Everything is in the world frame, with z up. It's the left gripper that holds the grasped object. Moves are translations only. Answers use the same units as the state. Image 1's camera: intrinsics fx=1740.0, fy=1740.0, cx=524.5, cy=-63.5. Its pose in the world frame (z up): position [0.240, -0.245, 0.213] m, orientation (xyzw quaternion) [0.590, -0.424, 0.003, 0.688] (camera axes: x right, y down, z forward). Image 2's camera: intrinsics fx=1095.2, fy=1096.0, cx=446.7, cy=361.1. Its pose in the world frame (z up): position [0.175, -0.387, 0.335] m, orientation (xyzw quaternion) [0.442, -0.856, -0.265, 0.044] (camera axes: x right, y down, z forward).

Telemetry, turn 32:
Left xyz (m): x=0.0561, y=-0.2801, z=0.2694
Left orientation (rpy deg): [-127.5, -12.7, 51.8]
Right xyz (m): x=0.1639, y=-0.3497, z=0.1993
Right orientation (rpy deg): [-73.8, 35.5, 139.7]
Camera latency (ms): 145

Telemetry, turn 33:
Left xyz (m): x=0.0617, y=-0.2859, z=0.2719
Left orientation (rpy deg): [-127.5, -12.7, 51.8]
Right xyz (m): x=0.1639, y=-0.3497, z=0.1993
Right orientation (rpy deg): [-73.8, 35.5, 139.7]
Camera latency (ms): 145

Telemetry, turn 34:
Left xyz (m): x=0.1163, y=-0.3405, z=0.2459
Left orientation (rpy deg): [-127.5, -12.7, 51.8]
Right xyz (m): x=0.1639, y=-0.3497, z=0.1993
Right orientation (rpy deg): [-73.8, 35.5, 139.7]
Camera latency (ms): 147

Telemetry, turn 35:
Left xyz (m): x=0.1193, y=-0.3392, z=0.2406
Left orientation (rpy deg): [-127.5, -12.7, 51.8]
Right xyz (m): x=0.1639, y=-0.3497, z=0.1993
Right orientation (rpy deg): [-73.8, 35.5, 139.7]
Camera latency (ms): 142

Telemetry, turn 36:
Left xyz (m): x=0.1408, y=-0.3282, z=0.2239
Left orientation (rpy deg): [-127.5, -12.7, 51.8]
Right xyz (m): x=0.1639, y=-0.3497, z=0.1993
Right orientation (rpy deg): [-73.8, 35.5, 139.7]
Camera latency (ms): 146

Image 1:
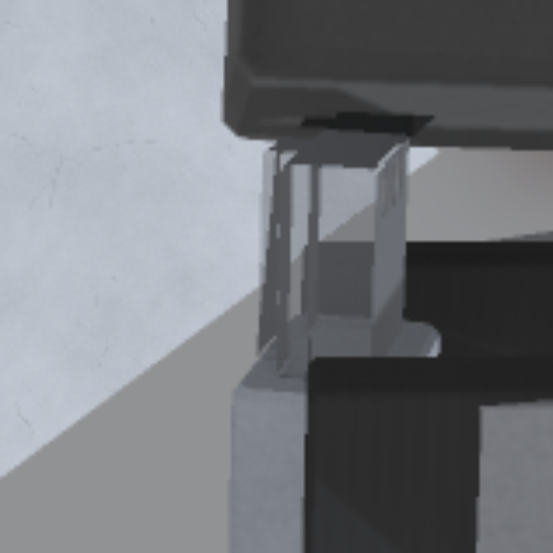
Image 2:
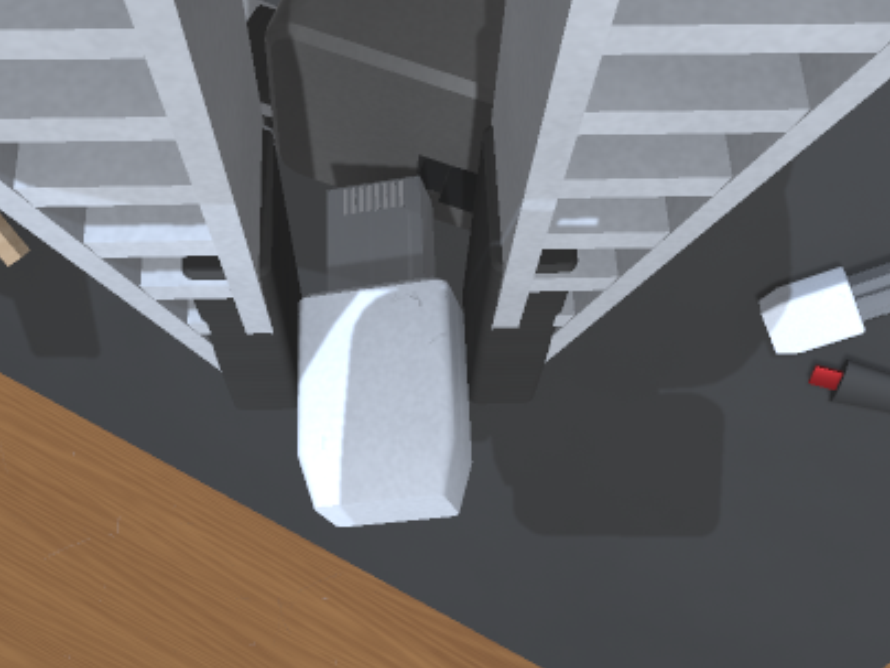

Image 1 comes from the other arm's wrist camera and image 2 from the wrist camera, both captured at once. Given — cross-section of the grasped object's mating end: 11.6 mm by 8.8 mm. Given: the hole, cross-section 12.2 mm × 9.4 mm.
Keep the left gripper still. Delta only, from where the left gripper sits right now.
x=0.0000, y=0.0000, z=0.0000

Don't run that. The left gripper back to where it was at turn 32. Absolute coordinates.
x=0.0561, y=-0.2801, z=0.2694

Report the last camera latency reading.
146 ms
